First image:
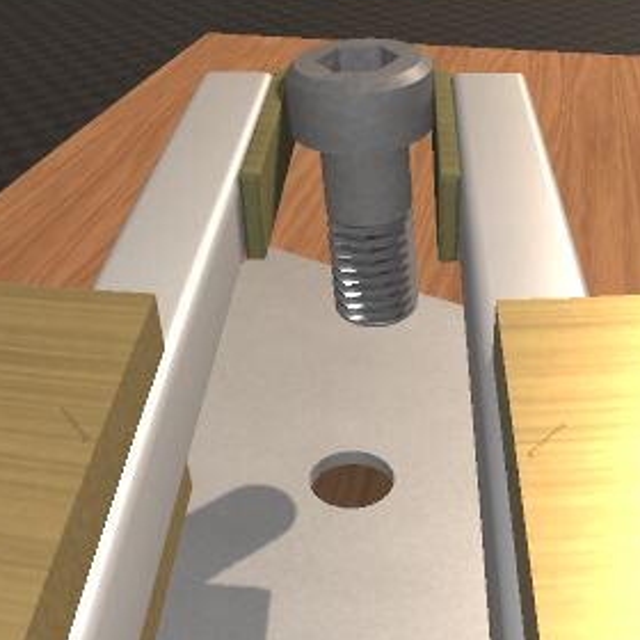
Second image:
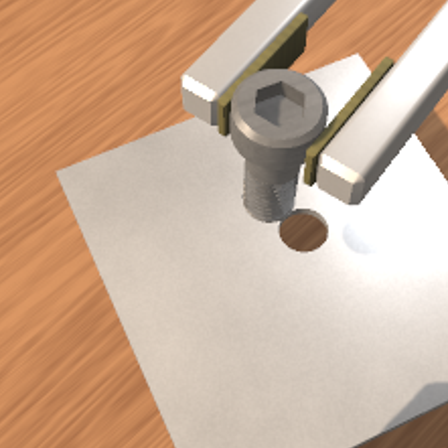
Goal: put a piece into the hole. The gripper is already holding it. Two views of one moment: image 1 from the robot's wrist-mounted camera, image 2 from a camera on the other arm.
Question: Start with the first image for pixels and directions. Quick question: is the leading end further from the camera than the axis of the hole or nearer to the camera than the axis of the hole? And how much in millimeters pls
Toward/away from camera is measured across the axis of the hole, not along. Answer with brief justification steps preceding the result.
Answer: The first image: leading end at [377, 305], hole at [351, 478]
The second image: leading end at [268, 200], hole at [303, 229]
Let g be the gap along the axis, d the offset away from the first image's camera, and s the offset to the right in the first image
s ≈ 4.5 mm
In the first image it looks 24.6 mm out along the axis: 0.71 g + 0.7 d - 0.02 s = 24.6
In the second image it looks 5.8 mm out along the axis: 0.48 g - 0.79 d + 0.38 s = 5.8
Solving: g = 24.9 mm, d = 10.0 mm
Final answer: further, 10.0 mm
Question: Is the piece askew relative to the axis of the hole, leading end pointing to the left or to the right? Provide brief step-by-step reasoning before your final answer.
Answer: Leading end at [377, 305]
30 mm back along its center line: [361, 110]
If it were straight, that would be at [373, 108]
The difference has a component of 12.1 px to the left
At about 7.82 px/mm, that's 12.1 / 7.82 = 1.5 mm
Its back end leans asin(1.5 / 30) = 3° that way, so its leading end points to the right
Final answer: right
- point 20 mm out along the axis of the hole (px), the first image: [346, 375]
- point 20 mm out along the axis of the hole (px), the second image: [307, 188]
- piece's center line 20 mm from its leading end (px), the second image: [274, 152]
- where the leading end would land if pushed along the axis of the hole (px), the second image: [267, 251]
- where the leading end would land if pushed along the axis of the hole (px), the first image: [380, 434]
